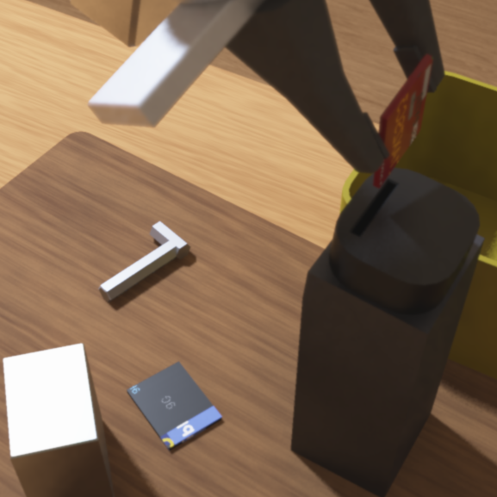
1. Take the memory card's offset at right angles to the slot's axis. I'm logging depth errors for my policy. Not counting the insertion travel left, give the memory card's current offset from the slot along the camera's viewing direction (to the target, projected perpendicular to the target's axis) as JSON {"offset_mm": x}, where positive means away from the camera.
{"offset_mm": 12.7}

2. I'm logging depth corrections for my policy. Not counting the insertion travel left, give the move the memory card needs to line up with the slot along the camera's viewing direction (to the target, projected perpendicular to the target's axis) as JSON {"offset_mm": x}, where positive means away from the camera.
{"offset_mm": -12.7}

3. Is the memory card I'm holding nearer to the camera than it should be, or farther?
It's farther than it should be.

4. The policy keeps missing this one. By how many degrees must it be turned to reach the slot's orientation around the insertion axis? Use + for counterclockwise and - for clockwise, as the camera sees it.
2°

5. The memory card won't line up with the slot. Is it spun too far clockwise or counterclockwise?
It's spun 2° too far clockwise.

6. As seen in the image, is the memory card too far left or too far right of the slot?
Too far right

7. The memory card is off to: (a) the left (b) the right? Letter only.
b

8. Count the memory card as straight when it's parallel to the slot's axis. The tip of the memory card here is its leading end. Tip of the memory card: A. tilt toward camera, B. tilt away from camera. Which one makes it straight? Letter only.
A

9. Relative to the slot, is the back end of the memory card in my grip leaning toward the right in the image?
No

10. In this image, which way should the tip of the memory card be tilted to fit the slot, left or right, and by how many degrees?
Left, 4 degrees

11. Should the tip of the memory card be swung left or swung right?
It should be swung left.
